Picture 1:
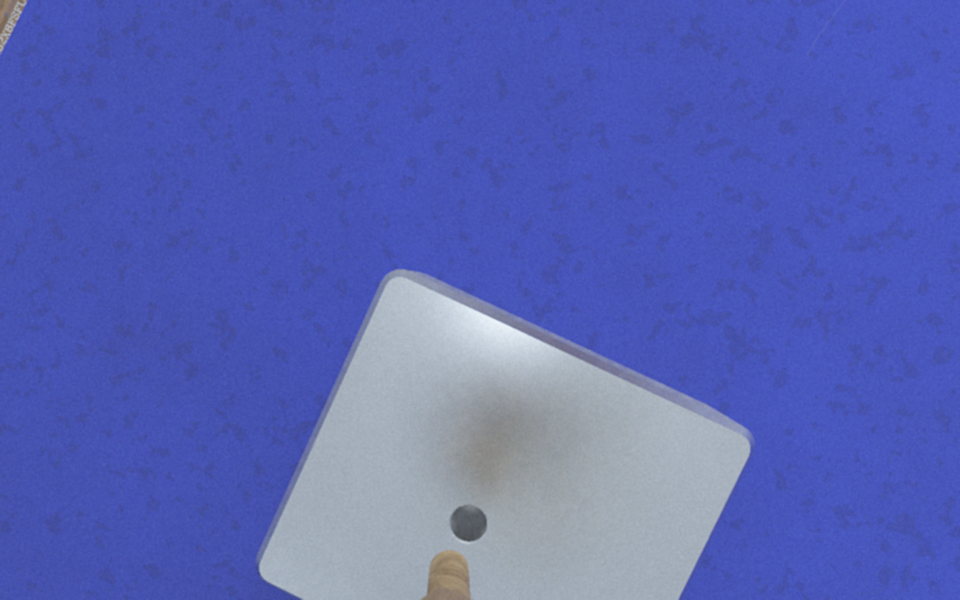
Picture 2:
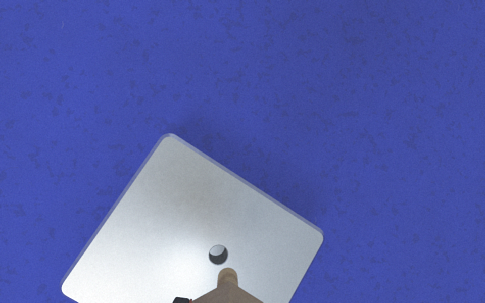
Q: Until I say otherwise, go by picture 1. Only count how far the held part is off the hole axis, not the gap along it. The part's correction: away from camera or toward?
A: Away from the camera.
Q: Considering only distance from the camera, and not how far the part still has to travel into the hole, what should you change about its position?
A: Move it farther from the camera
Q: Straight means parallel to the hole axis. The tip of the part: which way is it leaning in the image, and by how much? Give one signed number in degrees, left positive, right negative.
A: 6°
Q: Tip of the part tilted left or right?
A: Left
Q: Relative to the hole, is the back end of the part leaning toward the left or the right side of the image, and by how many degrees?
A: Toward the right side, 6 degrees
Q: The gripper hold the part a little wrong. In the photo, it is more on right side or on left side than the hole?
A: Left side
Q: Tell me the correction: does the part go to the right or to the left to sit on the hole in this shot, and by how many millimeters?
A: To the right, 2.0 millimeters
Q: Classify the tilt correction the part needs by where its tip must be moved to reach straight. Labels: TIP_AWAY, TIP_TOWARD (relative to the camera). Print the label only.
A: TIP_TOWARD
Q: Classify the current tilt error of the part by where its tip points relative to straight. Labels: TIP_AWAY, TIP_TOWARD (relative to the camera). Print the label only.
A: TIP_AWAY
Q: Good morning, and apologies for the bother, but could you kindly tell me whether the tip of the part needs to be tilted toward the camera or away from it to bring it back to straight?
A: Toward
